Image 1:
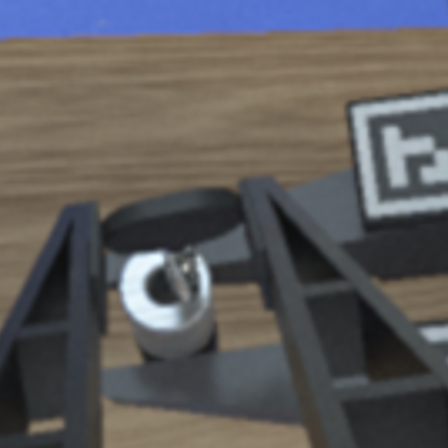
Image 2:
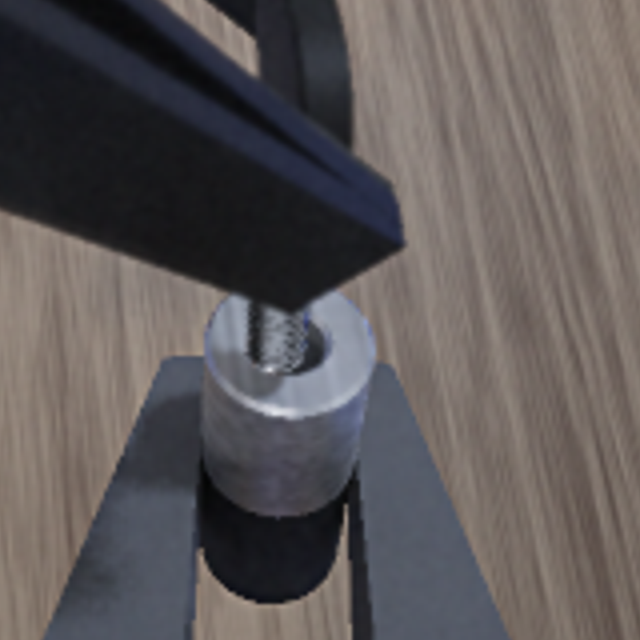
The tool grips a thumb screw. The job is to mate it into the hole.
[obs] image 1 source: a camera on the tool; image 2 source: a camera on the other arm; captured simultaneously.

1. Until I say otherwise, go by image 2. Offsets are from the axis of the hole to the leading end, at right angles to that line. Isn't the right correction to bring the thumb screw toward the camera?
No
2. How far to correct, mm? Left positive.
-1 mm
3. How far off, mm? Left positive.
1 mm
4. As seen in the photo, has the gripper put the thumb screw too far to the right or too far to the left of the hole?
It has put it too far to the left.
